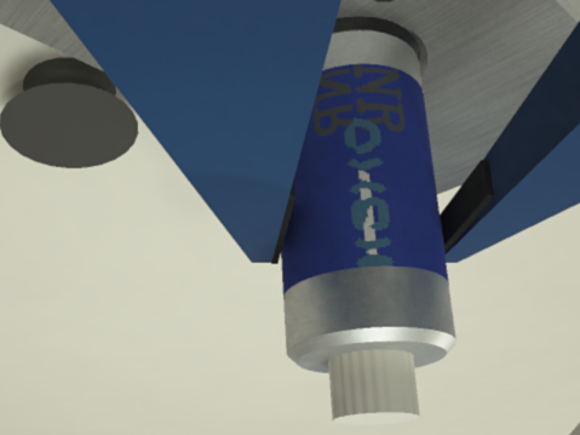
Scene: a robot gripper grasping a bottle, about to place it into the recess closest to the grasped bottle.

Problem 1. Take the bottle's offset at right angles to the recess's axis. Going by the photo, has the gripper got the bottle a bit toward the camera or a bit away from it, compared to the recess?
A bit toward the camera, 2.0 mm.
